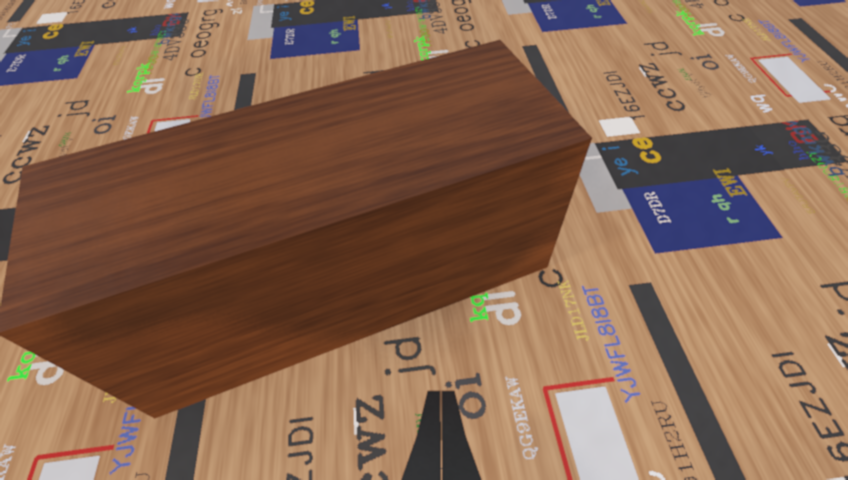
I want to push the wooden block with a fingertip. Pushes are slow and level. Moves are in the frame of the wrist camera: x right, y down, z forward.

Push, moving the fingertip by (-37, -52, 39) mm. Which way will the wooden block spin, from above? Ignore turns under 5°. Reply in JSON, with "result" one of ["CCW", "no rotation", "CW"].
{"result": "no rotation"}
